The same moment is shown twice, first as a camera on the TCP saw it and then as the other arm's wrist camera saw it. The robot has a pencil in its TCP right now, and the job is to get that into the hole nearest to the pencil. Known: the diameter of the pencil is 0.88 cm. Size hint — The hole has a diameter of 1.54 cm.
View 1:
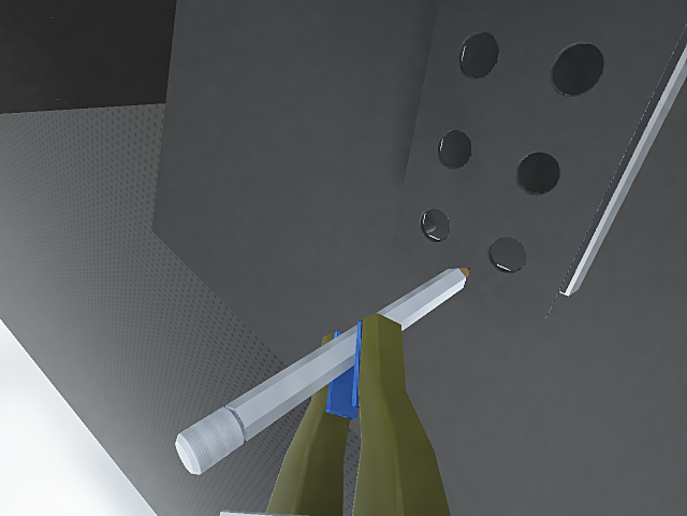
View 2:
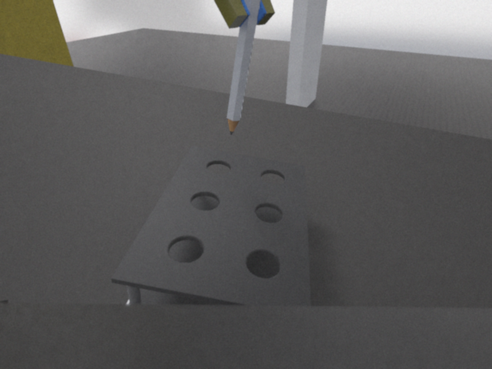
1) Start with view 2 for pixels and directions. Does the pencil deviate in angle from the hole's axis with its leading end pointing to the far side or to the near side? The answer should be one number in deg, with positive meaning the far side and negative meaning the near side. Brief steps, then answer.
If it were straight, the pencil would be seen about 63° from end-on
It's seen about 64° from end-on
Its back end leans 64 - 63 = 1° to the far side, so its leading end points to the near side
Final answer: -1
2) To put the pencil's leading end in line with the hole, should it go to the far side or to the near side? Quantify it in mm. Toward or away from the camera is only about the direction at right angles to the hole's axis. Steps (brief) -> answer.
View 2: leading end at [231, 134], hole at [219, 167]
View 1: leading end at [469, 269], hole at [506, 255]
Let g be the gap along the axis, d the offset away from view 2's camera, and s the offset to the right in view 2
s ≈ 5.5 mm
In view 2 it looks 19.8 mm out along the axis: 0.84 g + 0.54 d - 0.01 s = 19.8
In view 1 it looks -4.6 mm across the axis (down is positive): 0.59 d - 0.81 s = -4.6
Solving: g = 23.8 mm, d = -0.2 mm
Final answer: Far side, 0.2 mm
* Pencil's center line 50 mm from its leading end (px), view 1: [390, 321]
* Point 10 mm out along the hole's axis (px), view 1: [497, 262]
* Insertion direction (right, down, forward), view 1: [0.65, -0.32, 0.69]
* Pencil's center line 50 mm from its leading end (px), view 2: [245, 45]
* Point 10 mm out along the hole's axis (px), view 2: [220, 153]
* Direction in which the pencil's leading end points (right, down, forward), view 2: [-0.17, 0.81, 0.56]
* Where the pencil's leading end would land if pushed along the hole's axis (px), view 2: [227, 168]
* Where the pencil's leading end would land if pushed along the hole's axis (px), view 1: [493, 251]
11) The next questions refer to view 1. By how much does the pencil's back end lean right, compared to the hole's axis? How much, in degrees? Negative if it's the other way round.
-3
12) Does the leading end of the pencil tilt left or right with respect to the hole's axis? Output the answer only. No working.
Right
